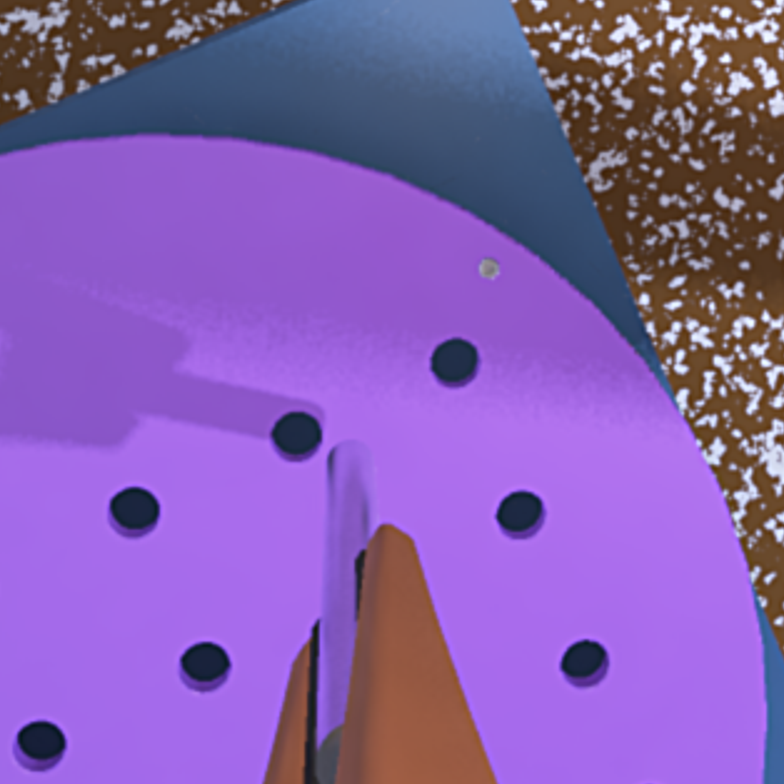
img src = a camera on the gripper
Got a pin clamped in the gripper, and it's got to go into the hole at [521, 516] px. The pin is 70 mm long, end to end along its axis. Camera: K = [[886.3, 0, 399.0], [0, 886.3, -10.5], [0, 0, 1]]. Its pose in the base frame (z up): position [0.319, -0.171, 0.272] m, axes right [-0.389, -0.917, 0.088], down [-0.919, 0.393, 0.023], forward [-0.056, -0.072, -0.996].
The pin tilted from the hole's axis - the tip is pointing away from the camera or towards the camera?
away
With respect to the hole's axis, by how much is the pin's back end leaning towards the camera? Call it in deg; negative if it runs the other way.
4
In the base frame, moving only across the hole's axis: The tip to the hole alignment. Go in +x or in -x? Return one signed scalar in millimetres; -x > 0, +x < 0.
33.0
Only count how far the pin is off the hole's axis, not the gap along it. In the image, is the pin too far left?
Yes
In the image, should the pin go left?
No
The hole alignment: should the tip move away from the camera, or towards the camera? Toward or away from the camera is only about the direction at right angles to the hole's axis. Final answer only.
away
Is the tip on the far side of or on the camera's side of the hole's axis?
camera's side
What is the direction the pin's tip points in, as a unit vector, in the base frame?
[-0.07, 0.00, -1.00]
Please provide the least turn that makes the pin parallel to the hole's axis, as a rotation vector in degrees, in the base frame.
[0, -4, 0]
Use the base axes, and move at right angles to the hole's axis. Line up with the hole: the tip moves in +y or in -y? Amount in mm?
-y, 25.8 mm
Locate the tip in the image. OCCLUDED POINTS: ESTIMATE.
x=350, y=464
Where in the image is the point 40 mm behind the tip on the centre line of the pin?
x=353, y=597
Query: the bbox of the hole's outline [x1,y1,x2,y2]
[496, 491, 545, 540]
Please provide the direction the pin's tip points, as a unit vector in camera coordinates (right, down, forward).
[-0.07, 0.04, 1.00]
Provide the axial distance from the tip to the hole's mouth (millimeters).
13.0 mm
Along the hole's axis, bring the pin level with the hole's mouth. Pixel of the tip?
x=348, y=429
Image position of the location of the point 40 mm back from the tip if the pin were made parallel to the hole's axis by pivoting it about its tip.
x=359, y=613
